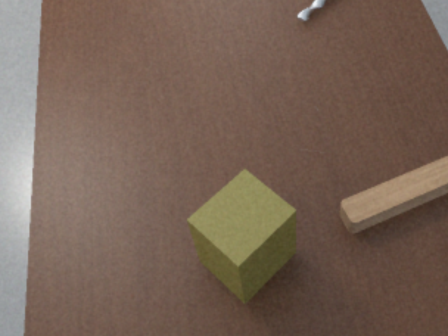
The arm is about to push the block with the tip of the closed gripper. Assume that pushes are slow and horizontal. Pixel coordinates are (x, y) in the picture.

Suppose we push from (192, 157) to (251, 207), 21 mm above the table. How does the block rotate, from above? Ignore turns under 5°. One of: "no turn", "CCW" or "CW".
CW
